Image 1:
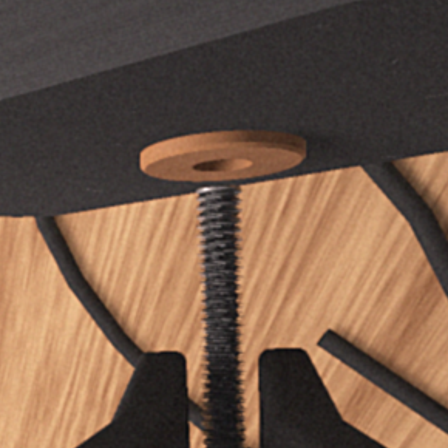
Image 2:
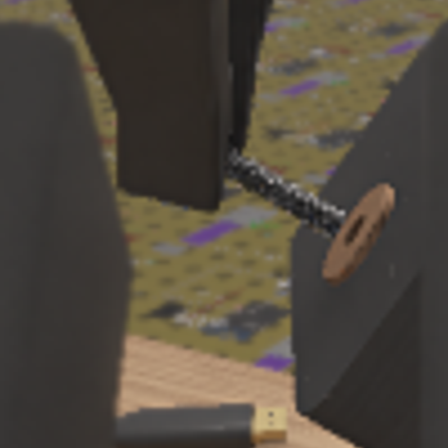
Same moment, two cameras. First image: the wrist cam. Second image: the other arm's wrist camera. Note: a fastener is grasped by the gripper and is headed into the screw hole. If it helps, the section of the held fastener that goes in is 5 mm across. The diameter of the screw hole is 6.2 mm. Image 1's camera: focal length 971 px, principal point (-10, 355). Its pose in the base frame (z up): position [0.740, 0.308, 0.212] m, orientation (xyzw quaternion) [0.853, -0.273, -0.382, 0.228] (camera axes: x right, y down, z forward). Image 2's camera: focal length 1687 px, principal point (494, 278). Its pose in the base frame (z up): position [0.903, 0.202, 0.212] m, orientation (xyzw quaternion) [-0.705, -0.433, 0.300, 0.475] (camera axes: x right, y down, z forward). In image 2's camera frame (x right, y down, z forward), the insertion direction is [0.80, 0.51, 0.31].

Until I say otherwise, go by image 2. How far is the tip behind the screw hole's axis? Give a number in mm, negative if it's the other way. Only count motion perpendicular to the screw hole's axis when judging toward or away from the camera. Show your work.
Image 2: tip at (338, 226), screw hole at (353, 231)
Image 1: tip at (218, 188), screw hole at (221, 165)
Let g be the gap along the axis, d the offset away from image 2's camera, and s the offset downward in image 2
s ≈ 0.6 mm
In image 2 it looks 2.4 mm out along the axis: 0.97 g + 0.23 d = 2.4
In image 1 it looks -0.4 mm across the axis (right is positive): -0.72 d + 0.69 s = -0.4
Solving: g = 2.2 mm, d = 1.1 mm
Answer: 1.1

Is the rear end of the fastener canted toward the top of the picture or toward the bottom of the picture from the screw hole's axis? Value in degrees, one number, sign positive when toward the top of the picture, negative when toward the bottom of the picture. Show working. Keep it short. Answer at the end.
Tip at (338, 226)
10 mm back along its center line: (280, 193)
If it were straight, that would be at (282, 191)
The difference has a component of 2.6 px toward the bottom of the picture
At about 6.72 px/mm, that's 2.6 / 6.72 = 0.4 mm
Its rear end leans asin(0.4 / 10) = 2° that way, so its tip points toward the top of the picture
Answer: -2

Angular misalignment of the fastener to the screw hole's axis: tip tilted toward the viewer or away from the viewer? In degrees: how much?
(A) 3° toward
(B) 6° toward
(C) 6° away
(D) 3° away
A
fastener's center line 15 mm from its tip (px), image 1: (221, 328)
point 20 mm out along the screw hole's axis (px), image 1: (227, 354)
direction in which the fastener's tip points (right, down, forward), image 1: [-0.03, -1.00, -0.04]
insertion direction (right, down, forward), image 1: [-0.02, -1.00, 0.02]
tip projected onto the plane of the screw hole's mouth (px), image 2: (350, 233)
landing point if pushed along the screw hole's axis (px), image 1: (218, 168)

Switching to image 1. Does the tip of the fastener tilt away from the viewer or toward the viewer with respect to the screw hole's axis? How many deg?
3° toward

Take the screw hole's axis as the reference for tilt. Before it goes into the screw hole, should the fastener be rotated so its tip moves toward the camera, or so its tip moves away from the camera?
It should be rotated so its tip moves away from the camera.
